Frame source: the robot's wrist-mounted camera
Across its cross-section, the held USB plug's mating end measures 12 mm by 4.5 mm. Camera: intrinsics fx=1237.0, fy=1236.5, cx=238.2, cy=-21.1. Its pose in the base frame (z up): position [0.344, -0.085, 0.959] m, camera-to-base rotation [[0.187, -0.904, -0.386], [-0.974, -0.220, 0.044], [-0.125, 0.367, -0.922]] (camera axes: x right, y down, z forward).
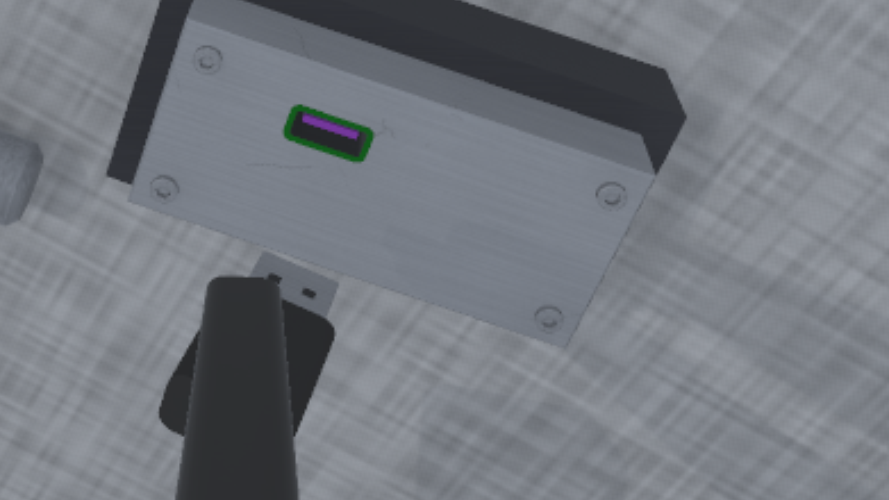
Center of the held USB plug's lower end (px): (297, 277)
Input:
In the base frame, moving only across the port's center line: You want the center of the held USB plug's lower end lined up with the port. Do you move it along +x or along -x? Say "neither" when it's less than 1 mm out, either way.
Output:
+x
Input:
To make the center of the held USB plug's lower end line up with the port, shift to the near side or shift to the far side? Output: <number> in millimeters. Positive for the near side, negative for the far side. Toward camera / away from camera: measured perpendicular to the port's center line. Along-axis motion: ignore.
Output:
7
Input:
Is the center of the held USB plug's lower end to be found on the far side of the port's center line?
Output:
Yes
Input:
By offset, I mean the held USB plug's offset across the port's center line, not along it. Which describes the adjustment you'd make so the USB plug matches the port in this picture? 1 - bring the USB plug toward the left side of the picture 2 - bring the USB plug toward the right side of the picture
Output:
2
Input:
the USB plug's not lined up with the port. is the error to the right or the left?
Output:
to the left
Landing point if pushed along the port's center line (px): (312, 169)
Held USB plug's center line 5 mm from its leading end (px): (288, 295)
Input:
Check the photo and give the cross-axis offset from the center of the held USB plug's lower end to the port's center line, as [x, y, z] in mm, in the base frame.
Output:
[7.4, -1.2, 0.0]
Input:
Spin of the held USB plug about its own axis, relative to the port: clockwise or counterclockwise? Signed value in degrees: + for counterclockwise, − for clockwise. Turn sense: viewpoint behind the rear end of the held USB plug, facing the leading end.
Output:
1.7
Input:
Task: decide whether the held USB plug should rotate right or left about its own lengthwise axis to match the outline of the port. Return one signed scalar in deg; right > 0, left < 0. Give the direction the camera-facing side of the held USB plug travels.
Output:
1.7
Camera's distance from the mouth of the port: 20.9 cm
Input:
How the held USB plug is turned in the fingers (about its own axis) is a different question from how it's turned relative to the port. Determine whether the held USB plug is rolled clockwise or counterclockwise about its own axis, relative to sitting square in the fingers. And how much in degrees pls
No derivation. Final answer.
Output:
Clockwise, 12.5 degrees
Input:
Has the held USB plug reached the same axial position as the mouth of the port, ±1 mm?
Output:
No
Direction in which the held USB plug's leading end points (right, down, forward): [0.30, -0.29, 0.91]
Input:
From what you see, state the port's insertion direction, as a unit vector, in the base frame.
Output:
[0.00, 0.00, -1.00]
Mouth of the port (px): (328, 133)
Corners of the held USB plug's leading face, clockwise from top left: (263, 249), (340, 282), (330, 306), (255, 273)
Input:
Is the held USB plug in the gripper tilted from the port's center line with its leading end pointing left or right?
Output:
Right
